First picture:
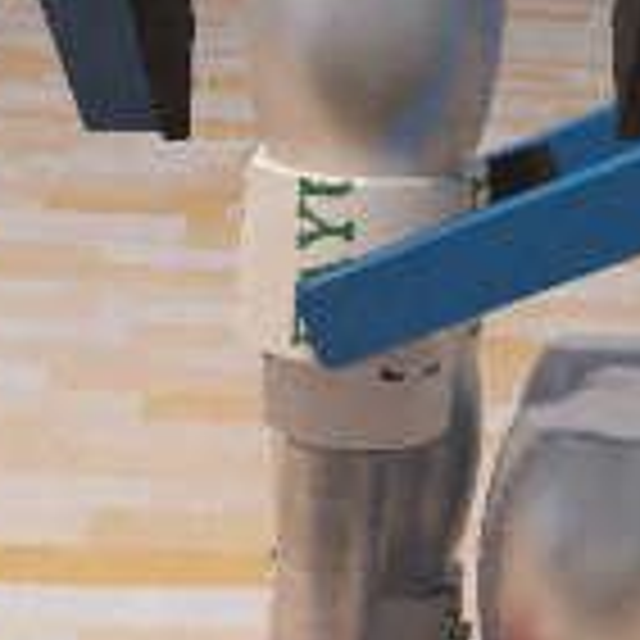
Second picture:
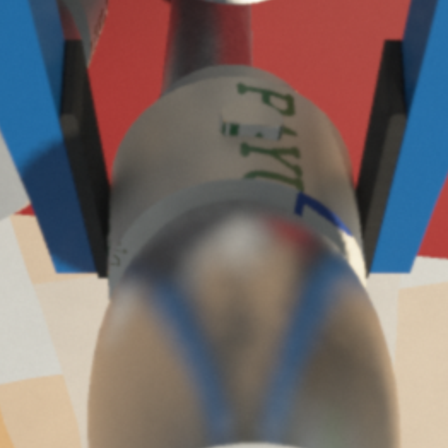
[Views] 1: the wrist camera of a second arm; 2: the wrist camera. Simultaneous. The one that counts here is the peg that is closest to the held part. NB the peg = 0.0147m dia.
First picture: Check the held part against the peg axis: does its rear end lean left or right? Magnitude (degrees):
left, 1°
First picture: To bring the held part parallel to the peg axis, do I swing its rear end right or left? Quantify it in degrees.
right, 1°
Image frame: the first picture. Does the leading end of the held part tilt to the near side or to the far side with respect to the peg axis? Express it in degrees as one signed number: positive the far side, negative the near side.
1
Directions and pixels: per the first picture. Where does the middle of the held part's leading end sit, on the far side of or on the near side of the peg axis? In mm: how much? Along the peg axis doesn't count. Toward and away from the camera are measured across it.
near side, 3.8 mm
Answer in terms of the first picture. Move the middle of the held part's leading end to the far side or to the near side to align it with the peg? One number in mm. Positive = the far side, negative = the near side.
3.8
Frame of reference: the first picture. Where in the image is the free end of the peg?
(338, 438)
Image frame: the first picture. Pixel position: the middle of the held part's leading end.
(354, 418)
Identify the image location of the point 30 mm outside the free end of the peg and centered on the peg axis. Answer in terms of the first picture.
(355, 217)
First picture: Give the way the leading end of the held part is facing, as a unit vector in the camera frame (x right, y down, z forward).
[-0.06, 0.94, 0.33]
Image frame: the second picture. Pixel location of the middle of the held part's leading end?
(230, 149)
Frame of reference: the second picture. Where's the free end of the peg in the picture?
(205, 149)
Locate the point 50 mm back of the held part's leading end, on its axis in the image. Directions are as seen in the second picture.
(241, 380)
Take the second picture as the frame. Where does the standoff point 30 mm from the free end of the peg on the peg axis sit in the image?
(200, 263)
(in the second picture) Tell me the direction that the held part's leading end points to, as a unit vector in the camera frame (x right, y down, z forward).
[-0.03, -0.70, 0.71]
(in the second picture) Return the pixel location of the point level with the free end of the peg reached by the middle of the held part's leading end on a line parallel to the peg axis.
(230, 135)
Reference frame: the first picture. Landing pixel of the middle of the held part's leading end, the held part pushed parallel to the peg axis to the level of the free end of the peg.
(352, 448)
